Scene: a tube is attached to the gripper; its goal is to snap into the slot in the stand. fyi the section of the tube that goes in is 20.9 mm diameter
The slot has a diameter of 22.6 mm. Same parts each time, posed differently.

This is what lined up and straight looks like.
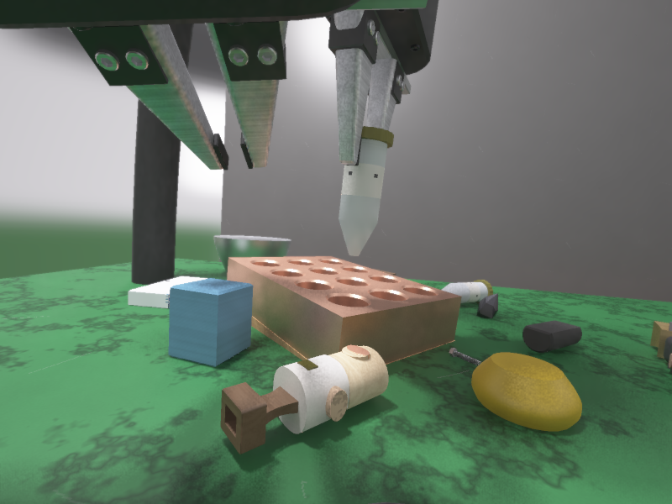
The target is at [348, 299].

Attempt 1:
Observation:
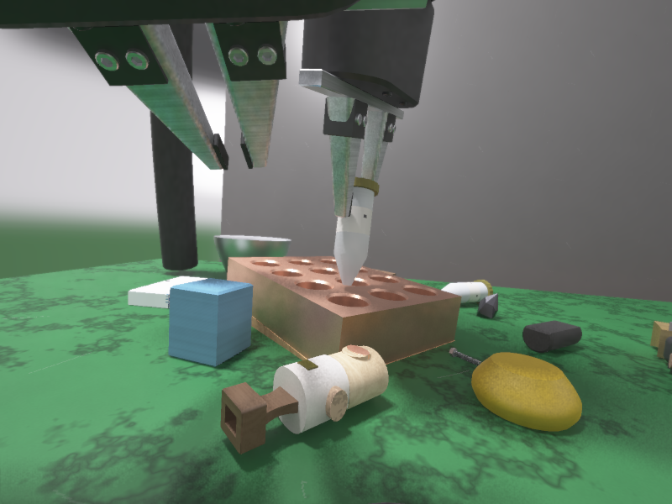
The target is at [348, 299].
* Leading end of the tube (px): [346, 285]

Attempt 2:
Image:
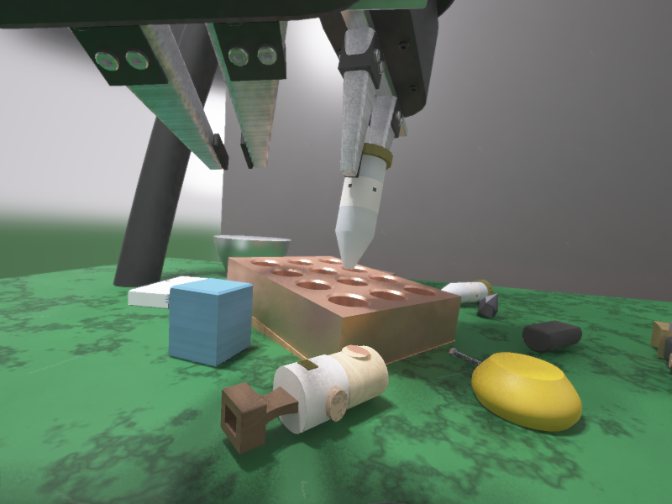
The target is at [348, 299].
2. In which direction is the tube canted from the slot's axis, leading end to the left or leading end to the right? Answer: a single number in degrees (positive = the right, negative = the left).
-3
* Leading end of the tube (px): [348, 268]

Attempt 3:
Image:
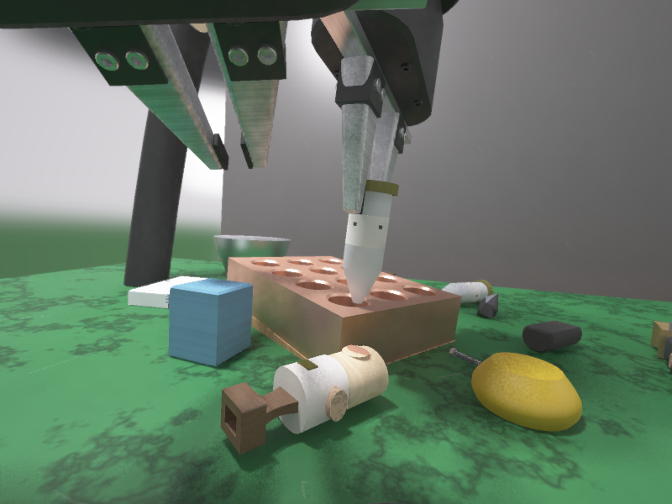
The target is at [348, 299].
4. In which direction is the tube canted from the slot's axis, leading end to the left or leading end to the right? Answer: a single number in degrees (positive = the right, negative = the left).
-1
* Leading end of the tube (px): [357, 302]

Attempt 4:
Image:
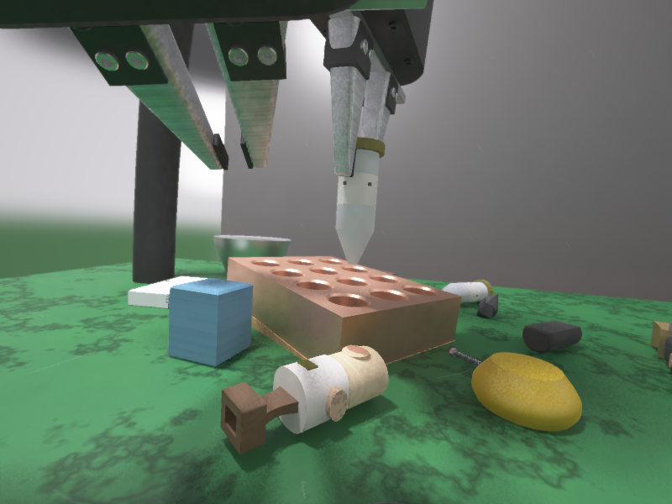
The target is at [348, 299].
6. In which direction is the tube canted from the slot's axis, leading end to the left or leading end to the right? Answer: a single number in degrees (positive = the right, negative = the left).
3
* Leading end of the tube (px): [352, 264]

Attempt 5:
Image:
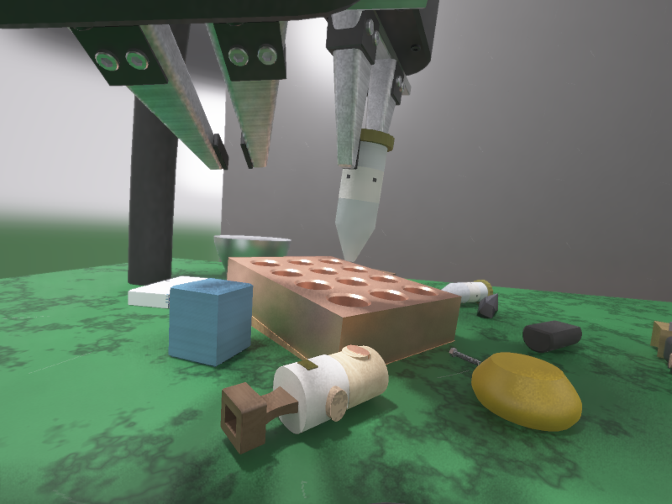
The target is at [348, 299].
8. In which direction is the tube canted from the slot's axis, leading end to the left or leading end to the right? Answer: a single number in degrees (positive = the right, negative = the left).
-2
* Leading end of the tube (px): [349, 260]

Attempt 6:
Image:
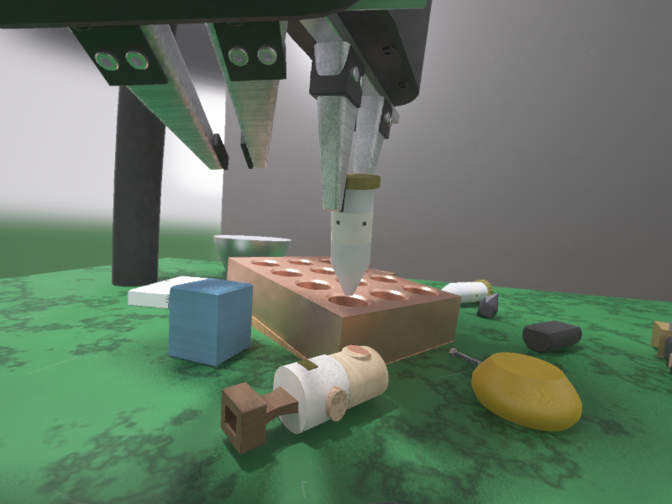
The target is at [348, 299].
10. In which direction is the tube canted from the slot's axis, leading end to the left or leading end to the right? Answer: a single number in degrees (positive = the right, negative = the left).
4
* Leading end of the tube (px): [348, 294]

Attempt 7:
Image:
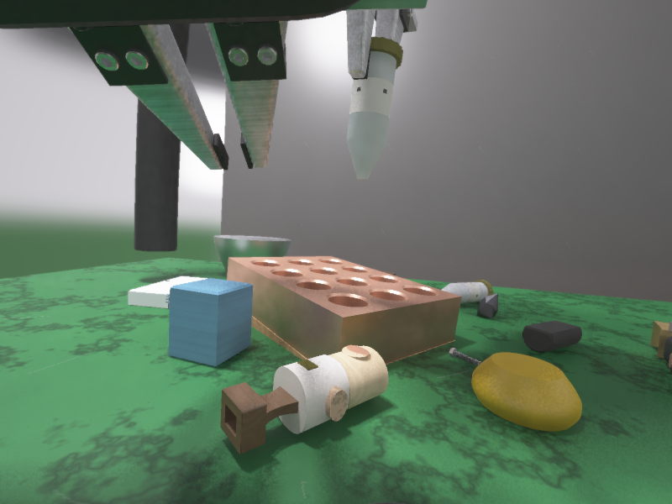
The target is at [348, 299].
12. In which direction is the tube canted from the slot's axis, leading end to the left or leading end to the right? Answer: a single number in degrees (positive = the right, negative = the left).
0
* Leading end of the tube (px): [362, 179]
